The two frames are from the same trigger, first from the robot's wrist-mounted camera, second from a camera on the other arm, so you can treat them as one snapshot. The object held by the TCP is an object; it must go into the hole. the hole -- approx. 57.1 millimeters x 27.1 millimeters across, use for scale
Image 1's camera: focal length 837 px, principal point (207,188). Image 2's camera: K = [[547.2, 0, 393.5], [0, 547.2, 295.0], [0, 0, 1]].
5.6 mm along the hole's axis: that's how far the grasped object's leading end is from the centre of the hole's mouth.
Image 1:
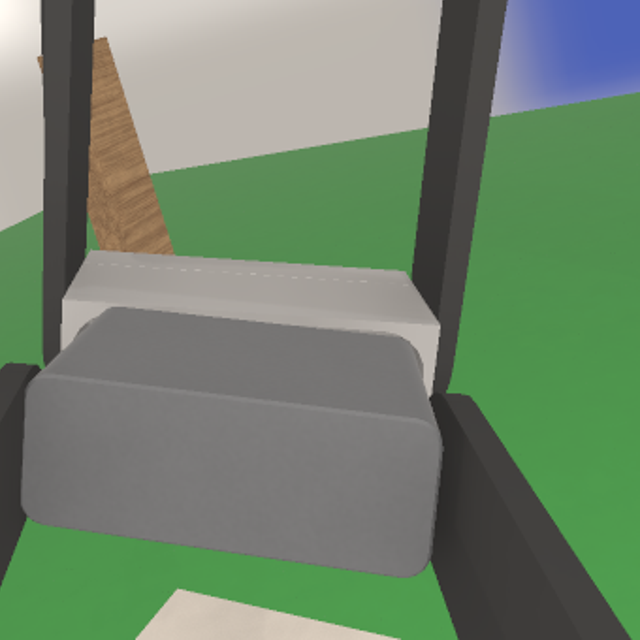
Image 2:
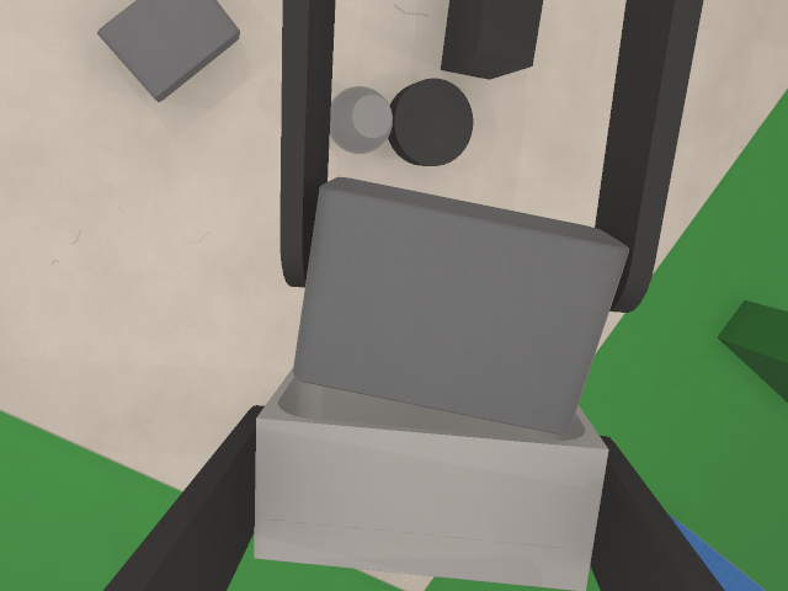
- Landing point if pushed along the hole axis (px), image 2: (428,411)

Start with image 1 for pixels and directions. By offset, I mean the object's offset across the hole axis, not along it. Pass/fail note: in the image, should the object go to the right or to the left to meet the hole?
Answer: To the left

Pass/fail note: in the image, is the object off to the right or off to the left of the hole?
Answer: Off to the right
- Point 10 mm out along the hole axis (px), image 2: (433,350)

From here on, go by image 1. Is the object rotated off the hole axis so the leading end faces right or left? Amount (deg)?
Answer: Right, 7 degrees

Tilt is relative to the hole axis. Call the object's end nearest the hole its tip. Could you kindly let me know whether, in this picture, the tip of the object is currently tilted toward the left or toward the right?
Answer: The tip is tilted toward the right.
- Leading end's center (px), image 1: (249,380)
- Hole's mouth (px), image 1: (244,400)
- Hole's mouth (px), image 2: (429,399)

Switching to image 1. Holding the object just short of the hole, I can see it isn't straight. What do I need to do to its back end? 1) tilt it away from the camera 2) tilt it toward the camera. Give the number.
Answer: 1

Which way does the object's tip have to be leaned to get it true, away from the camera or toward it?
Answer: Toward
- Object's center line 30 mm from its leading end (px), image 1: (224,464)

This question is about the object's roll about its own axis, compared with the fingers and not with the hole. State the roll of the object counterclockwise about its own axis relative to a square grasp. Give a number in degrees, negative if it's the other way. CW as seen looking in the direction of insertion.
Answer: 0
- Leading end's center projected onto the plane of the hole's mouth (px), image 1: (248,365)

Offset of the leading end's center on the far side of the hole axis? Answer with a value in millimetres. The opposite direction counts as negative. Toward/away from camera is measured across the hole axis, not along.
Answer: -6.1

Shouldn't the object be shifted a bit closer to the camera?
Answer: No
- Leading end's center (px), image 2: (430,383)
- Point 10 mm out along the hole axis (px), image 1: (245,430)
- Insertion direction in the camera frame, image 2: [-0.07, 0.98, 0.21]

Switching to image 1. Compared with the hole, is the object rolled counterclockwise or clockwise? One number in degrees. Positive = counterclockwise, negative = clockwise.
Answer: 0

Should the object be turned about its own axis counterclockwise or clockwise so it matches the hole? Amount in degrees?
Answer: 0 degrees

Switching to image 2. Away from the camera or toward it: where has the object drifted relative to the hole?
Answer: Toward it

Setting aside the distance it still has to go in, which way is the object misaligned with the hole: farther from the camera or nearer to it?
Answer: Nearer
